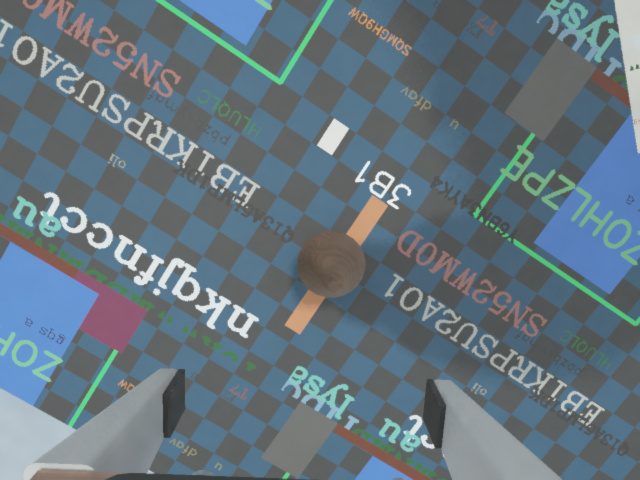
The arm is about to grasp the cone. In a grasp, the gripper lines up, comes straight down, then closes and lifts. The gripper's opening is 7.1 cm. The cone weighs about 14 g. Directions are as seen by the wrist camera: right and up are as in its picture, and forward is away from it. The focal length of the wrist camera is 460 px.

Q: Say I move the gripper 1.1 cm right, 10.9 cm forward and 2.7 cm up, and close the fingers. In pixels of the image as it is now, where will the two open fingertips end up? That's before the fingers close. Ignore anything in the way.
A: (266, 270) and (399, 276)

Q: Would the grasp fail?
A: No

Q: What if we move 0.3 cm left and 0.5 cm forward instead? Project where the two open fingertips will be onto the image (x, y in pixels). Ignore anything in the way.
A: (178, 383) and (410, 393)

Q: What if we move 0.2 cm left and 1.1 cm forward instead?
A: (190, 377) and (411, 386)

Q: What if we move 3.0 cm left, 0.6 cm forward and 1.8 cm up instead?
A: (94, 324) and (323, 334)
